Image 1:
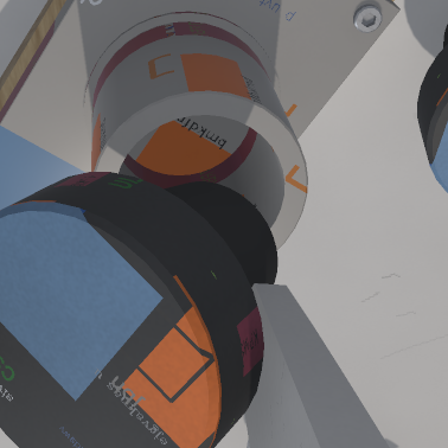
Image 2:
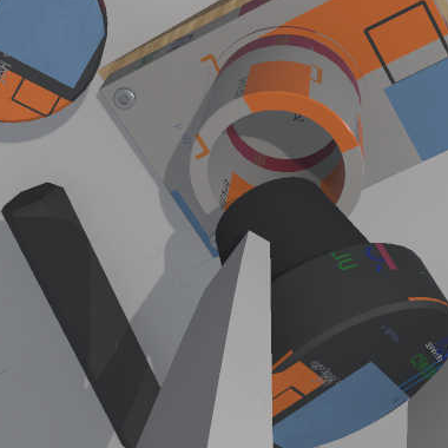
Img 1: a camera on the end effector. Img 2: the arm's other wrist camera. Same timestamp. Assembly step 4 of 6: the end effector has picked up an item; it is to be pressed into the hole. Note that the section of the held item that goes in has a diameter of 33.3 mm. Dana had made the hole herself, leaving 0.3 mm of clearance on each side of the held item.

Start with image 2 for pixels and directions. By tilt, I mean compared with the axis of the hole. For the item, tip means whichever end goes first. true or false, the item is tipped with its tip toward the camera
true
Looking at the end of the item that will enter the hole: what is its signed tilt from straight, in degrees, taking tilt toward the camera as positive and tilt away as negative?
19.0°
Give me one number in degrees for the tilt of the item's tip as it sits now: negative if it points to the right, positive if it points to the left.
+29.0°
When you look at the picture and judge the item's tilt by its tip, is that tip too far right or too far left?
The tip is too far left.
